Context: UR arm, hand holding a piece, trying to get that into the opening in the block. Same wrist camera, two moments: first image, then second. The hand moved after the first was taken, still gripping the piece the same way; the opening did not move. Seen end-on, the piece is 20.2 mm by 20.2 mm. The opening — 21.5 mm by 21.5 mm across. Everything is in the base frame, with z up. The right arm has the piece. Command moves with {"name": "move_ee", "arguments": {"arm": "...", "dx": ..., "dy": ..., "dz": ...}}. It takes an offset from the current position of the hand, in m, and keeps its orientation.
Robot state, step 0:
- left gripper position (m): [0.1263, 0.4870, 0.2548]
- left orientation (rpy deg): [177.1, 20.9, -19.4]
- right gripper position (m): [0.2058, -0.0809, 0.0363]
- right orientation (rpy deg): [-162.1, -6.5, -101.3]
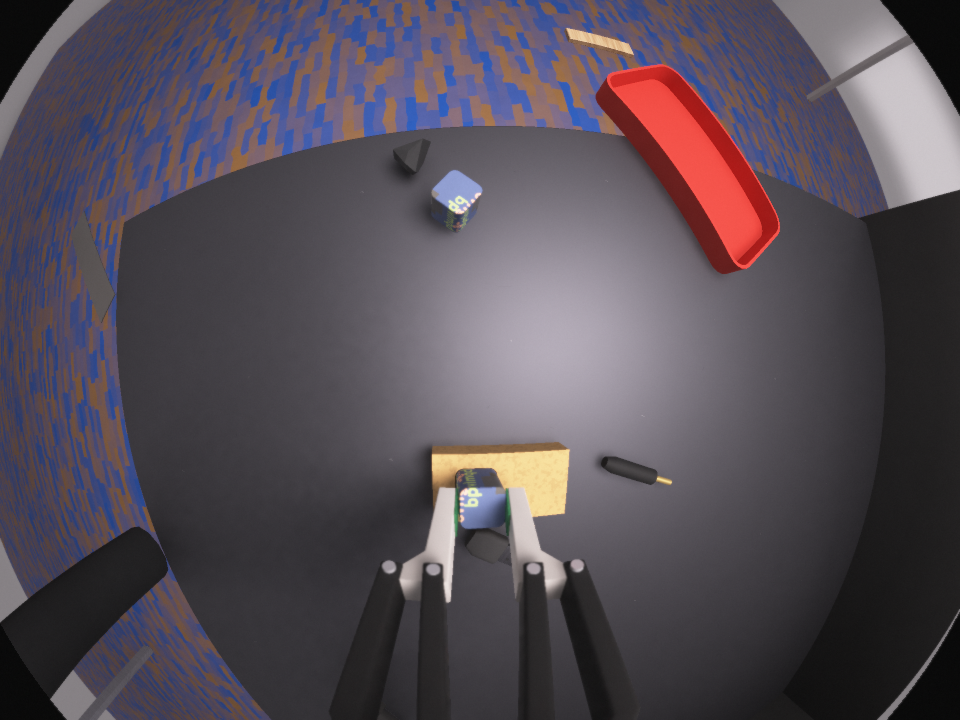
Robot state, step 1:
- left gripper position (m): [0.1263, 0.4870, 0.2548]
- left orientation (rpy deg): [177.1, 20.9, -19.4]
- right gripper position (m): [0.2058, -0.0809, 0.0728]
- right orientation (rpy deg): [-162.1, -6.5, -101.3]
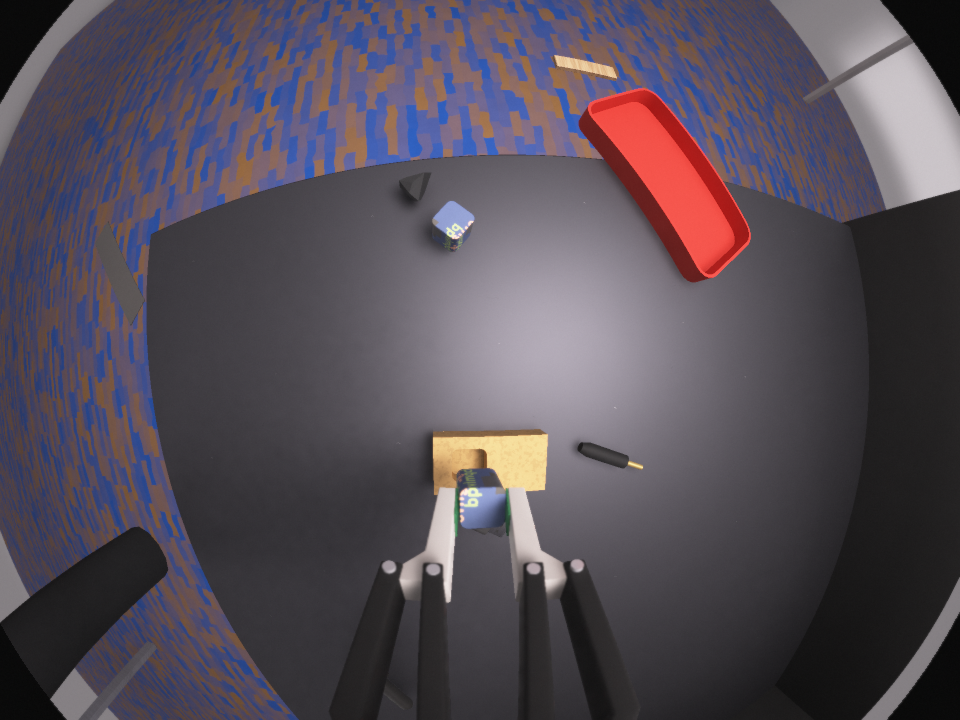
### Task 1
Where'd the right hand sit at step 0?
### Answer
[0.2058, -0.0809, 0.0363]

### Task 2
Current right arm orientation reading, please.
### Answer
[-162.1, -6.5, -101.3]

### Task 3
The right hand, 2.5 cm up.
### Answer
{"name": "move_ee", "arguments": {"arm": "right", "dx": 0.0000, "dy": 0.0000, "dz": 0.0250}}
